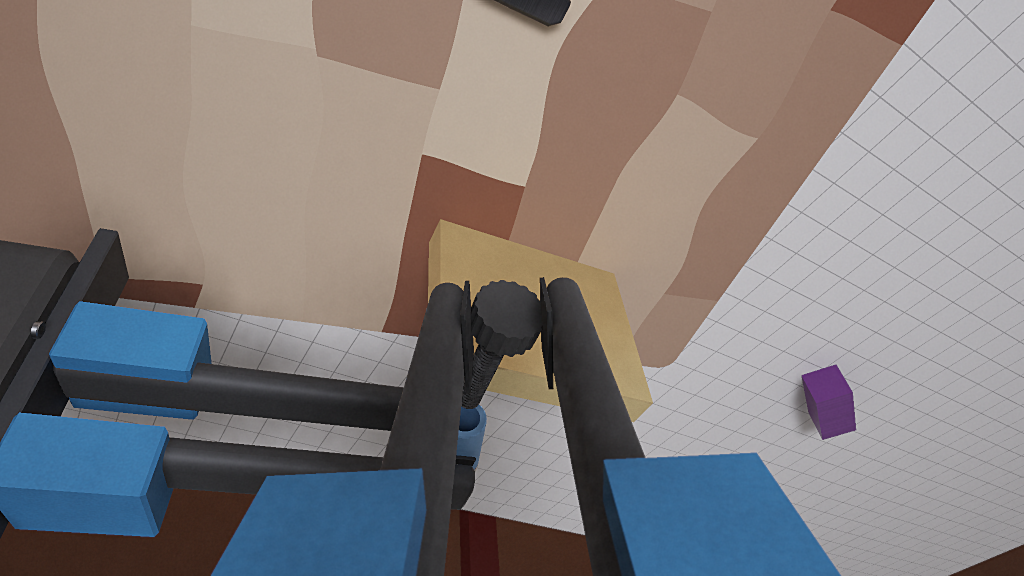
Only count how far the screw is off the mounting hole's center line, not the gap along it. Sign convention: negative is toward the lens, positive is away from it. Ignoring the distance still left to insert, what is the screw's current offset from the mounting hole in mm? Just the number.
5.7

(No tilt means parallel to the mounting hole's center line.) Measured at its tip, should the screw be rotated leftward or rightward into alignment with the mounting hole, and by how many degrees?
Rightward, 10°

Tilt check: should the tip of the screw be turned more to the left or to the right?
right

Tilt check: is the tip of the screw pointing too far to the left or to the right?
left

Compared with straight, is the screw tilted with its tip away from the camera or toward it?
It's tilted with its tip toward the camera.
